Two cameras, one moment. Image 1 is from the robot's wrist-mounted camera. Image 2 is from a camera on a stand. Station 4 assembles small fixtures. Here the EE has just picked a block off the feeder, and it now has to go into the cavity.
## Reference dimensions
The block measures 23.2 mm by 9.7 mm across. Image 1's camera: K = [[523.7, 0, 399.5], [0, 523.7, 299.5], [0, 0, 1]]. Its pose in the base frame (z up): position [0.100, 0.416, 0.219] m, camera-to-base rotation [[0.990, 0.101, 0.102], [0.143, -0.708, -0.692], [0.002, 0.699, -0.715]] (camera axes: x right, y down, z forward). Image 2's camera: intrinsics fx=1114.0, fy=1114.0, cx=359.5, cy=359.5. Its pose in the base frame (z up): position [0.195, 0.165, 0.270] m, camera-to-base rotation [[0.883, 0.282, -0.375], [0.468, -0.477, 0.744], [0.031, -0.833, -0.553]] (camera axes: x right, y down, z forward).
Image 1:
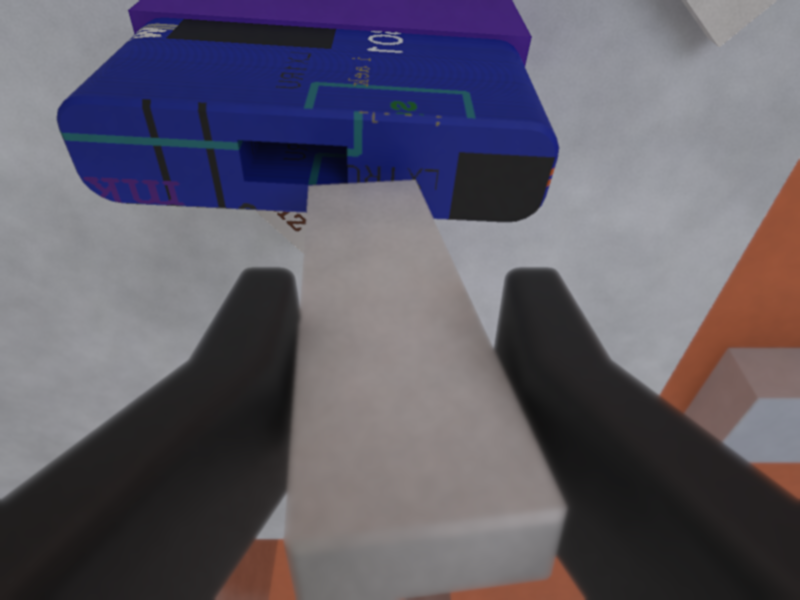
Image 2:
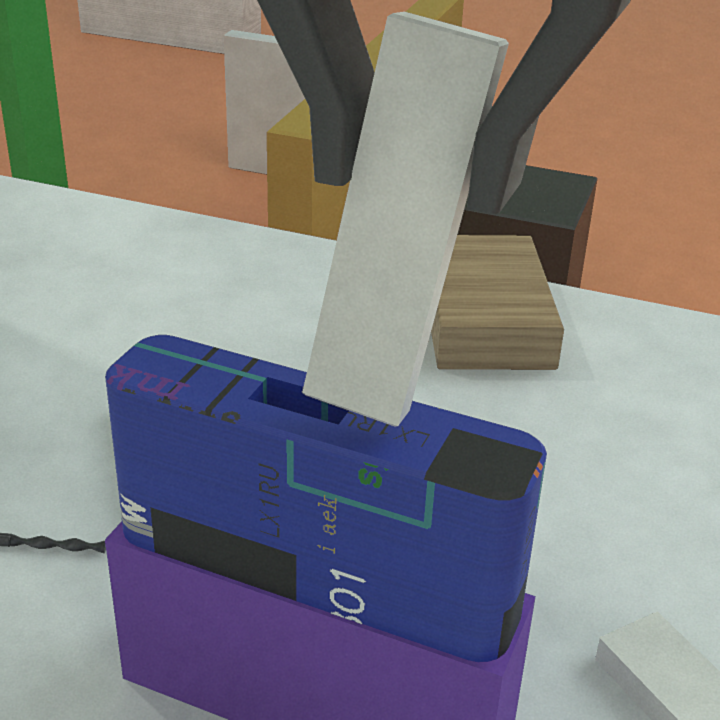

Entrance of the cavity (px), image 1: [294, 164]
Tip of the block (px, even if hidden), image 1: [363, 202]
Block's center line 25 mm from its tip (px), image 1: [372, 252]
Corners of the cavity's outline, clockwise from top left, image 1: [237, 139], [347, 146], [347, 187], [244, 181]
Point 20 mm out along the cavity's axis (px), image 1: [280, 216]
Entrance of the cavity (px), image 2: [302, 400]
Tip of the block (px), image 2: [355, 404]
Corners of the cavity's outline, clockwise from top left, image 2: [267, 376], [356, 401], [338, 424], [247, 398]
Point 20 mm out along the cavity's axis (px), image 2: [302, 329]
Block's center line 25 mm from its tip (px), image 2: [380, 304]
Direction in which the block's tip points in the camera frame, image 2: [-0.22, 0.89, 0.39]
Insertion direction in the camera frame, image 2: [-0.03, 0.83, 0.55]
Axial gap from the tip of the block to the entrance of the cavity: 0.69 cm
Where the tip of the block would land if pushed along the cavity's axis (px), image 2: [354, 428]
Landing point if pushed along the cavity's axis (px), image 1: [364, 186]
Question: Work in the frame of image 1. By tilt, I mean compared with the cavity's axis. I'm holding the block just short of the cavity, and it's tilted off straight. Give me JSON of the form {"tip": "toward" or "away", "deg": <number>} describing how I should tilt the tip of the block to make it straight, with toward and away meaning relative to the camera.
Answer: {"tip": "toward", "deg": 14.1}
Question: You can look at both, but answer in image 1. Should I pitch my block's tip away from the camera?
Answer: No.
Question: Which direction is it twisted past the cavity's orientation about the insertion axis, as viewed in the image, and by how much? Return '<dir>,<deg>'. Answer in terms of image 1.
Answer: counterclockwise,3.6
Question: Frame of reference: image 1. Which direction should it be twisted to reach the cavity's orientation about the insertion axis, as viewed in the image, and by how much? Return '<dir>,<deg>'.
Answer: clockwise,3.6
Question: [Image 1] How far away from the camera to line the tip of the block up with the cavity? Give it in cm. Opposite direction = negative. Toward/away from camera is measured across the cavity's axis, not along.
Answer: -0.18
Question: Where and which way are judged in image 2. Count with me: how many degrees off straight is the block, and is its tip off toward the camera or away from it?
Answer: 9.6 degrees, toward the camera.
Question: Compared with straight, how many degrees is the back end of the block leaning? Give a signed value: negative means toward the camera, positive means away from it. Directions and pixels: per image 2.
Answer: +9.6°
